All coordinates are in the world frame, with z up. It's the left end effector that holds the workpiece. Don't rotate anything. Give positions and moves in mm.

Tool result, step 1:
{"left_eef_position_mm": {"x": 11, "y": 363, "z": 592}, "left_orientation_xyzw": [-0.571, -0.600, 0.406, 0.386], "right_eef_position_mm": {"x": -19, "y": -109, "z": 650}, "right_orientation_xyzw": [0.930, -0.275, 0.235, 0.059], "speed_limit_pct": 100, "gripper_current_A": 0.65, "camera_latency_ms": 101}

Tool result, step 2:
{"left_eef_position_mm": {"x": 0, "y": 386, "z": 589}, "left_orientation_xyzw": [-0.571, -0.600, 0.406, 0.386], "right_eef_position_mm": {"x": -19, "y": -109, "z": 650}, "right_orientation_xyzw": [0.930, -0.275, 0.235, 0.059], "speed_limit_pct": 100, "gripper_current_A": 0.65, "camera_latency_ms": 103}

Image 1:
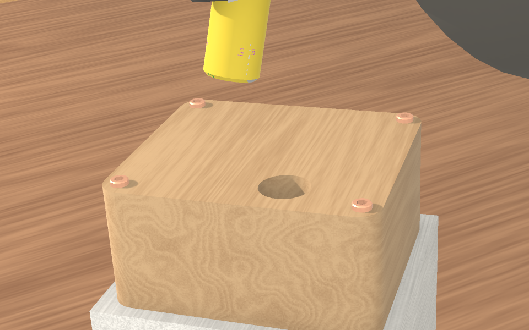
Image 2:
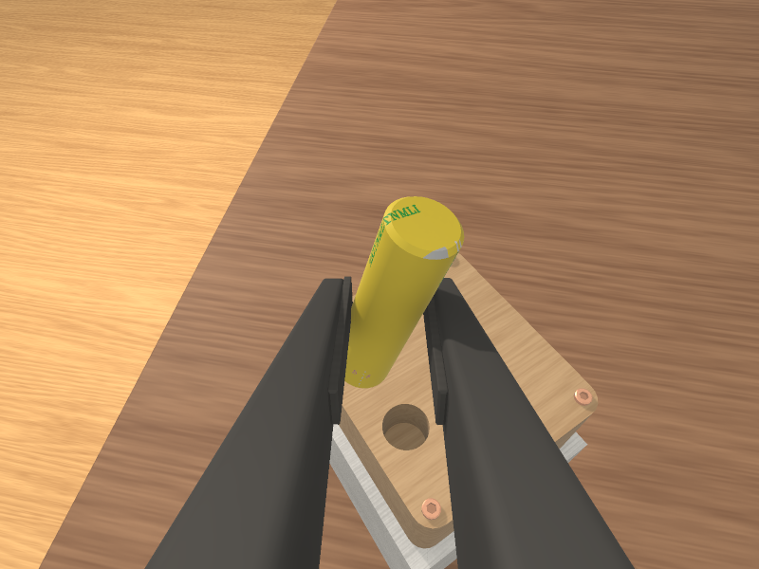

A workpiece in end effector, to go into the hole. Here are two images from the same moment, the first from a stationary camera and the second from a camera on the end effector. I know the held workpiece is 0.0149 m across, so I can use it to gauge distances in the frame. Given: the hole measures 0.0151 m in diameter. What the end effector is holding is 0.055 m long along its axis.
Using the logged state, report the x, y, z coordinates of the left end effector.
{"x": 0, "y": 386, "z": 589}

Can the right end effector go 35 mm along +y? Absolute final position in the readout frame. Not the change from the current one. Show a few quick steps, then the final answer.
Now at {"x": -19, "y": -109, "z": 650}
Move by {"x": 0, "y": 35, "z": 0}
x: -19 + 0 = -19
y: -109 + 35 = -74
z: 650 + 0 = 650
Answer: {"x": -19, "y": -74, "z": 650}

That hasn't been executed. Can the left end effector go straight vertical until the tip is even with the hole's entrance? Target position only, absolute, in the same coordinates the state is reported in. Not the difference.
{"x": 0, "y": 386, "z": 554}

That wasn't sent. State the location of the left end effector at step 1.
{"x": 11, "y": 363, "z": 592}

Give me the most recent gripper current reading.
0.65 A
